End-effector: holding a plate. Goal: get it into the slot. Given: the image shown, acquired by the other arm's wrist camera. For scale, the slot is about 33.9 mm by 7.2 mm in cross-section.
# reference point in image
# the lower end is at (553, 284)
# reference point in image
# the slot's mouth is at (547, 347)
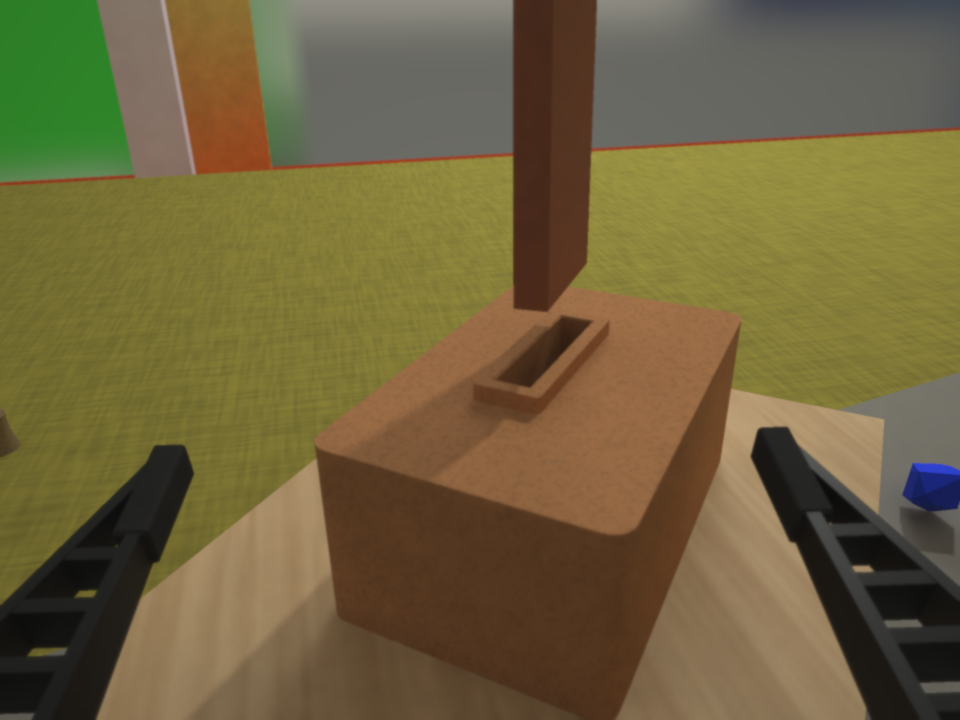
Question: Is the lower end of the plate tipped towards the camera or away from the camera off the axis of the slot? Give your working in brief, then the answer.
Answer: If it were straight, the plate would be seen about 70° from end-on
It's seen about 72° from end-on
Its top leans 72 - 70 = 2° away from the camera, so its lower end points towards the camera
So: Towards
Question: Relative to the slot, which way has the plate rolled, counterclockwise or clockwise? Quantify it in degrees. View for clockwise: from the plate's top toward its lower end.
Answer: 7 deg counterclockwise
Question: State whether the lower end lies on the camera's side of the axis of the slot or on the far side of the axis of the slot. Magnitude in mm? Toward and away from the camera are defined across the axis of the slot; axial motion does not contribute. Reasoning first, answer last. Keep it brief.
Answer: Lower end at (553, 284), slot at (547, 347)
Gap along the axis ≈ 11.8 mm
Pushed straight in, it lands at (551, 337)
Its miss has a component of 10.1 px away from the camera
Scale that way ≈ 2.02 px/mm
Offset = 10.1 / 2.02 = 5.0 mm
So: 5.0 mm to the far side
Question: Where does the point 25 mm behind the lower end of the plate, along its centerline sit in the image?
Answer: (555, 158)
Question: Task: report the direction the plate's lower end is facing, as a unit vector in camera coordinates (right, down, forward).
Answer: [0.02, 0.92, 0.39]
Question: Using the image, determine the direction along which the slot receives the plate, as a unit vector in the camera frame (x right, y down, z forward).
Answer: [0.02, 0.90, 0.44]
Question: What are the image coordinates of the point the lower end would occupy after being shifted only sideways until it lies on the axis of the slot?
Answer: (548, 293)
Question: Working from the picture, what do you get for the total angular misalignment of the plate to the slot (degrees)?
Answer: 3
